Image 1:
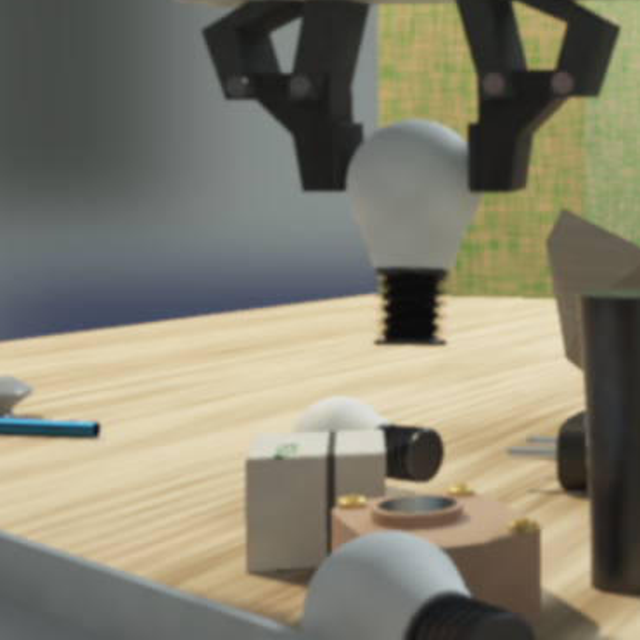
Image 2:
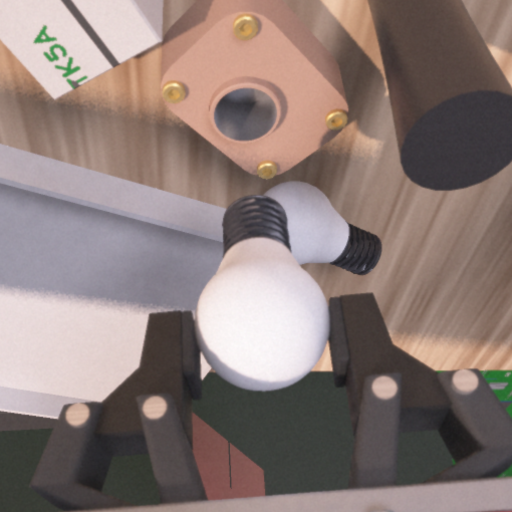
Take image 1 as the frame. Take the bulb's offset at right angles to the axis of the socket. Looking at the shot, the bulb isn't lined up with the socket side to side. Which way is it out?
Left

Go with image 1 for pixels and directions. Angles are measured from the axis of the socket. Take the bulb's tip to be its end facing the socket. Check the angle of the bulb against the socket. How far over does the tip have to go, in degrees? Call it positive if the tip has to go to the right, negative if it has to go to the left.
+2°

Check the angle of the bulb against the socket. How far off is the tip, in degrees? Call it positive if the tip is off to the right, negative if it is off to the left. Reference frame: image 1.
-2°

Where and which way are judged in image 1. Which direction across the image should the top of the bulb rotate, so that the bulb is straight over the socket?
Left

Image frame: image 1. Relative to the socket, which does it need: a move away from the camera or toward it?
away

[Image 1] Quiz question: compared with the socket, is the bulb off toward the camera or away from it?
Toward it

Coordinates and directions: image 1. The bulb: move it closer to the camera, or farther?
Farther

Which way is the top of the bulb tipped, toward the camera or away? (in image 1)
away

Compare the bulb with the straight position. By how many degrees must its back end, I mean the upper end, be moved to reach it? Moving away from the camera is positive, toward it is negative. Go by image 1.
-7°
